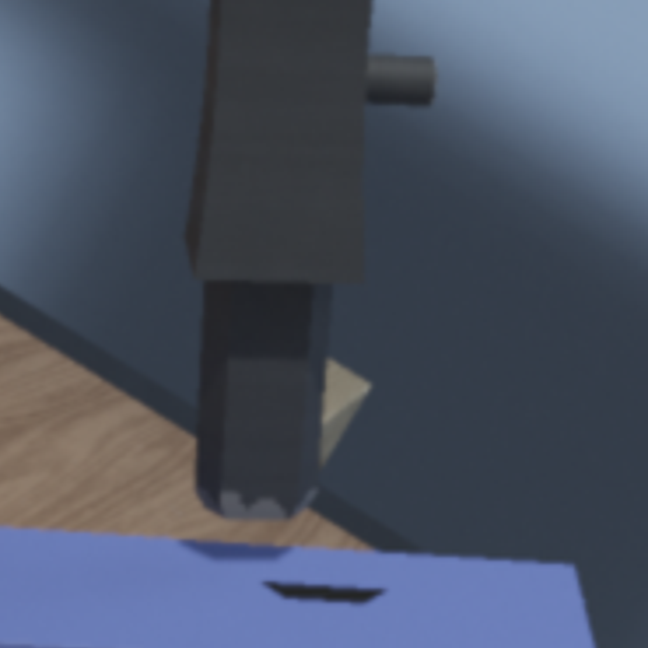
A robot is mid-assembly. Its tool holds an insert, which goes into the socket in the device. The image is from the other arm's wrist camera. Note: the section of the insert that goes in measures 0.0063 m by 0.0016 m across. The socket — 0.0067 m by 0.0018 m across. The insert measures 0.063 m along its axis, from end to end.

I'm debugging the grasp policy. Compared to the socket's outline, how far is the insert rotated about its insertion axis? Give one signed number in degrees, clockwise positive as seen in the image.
-8°

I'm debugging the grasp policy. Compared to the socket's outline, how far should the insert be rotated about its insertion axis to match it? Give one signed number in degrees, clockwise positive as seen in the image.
8°

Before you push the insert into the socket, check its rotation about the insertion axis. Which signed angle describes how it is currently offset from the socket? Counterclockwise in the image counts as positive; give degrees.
+8°

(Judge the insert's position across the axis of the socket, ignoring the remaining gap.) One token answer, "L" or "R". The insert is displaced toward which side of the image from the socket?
L

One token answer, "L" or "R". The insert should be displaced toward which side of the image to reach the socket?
R

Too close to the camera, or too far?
Too far.
